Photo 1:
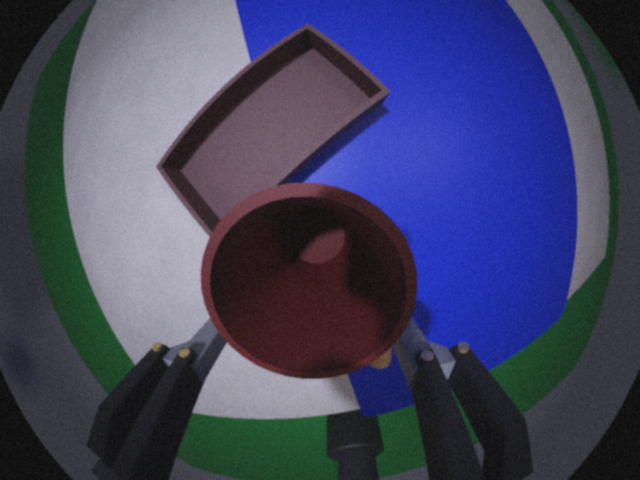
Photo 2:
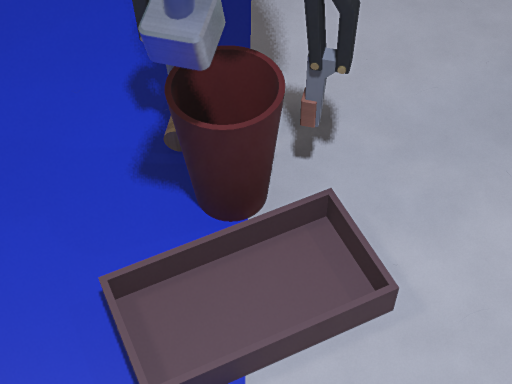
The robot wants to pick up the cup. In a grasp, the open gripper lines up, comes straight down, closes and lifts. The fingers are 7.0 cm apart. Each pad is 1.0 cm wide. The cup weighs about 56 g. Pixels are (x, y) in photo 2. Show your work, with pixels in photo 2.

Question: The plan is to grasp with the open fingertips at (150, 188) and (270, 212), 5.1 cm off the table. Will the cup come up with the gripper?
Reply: Way in: clear.
Between the pads: nothing. They close 0.8 cm to the side of it.
Answer: No.
